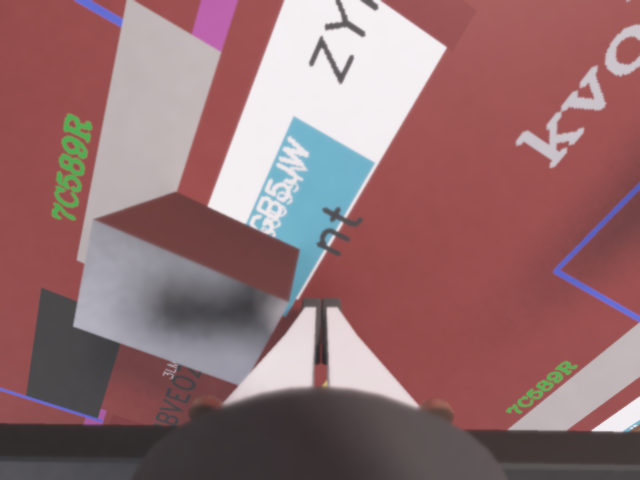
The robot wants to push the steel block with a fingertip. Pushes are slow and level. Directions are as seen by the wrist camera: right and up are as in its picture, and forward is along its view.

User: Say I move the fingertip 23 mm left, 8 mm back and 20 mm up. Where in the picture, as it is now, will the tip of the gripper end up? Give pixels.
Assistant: (251, 253)

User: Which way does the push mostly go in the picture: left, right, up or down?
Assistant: left

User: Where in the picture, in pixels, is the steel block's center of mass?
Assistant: (206, 281)

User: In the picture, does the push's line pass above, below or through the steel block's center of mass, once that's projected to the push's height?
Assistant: Above it

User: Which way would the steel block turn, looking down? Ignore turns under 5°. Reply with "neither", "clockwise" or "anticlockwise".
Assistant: anticlockwise
